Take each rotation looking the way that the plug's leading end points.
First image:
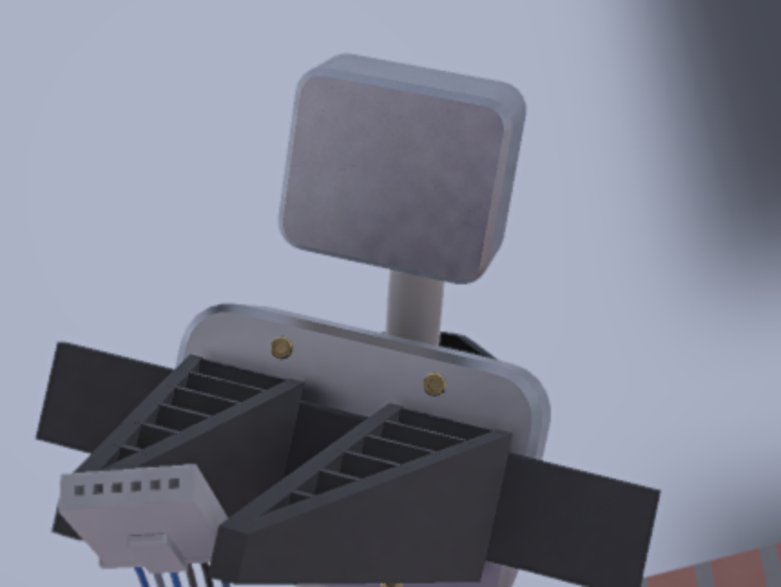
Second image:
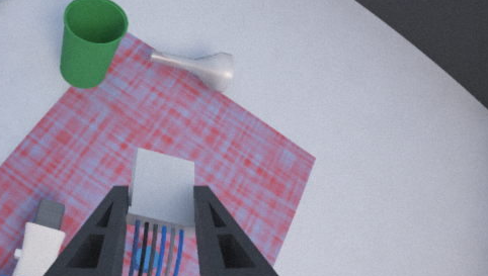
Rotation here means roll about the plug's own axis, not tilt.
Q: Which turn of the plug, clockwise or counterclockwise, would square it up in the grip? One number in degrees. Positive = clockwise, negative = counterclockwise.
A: -18
